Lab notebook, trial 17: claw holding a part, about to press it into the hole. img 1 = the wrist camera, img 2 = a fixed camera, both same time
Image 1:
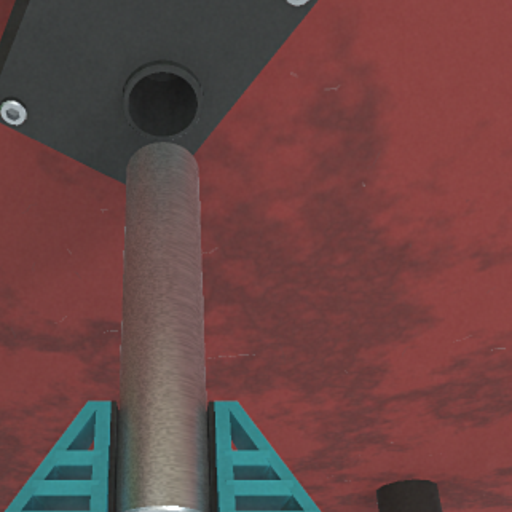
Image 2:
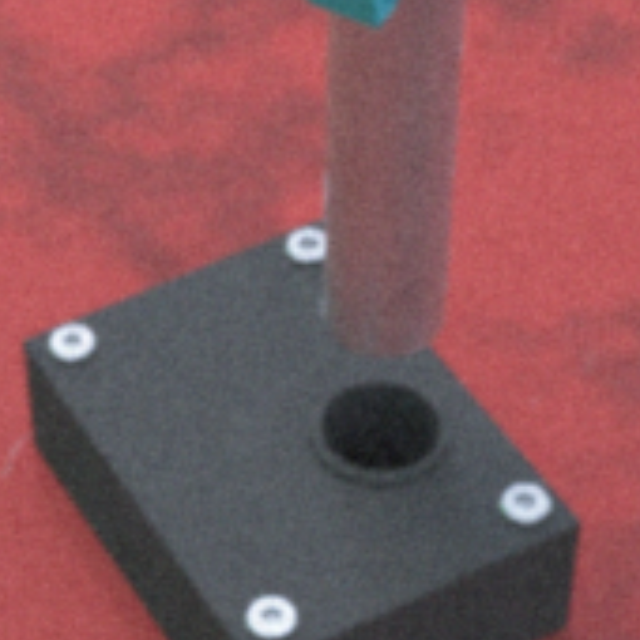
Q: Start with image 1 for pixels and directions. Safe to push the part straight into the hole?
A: Yes. It's lined up and straight, so push it straight in.
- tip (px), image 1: (162, 173)
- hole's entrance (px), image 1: (162, 106)
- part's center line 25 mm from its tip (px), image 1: (162, 261)
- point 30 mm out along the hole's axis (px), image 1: (162, 199)
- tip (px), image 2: (384, 313)
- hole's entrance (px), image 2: (380, 426)
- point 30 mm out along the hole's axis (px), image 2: (386, 272)
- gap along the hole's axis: 22 mm
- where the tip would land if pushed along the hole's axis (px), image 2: (379, 425)
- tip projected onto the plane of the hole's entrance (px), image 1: (162, 105)
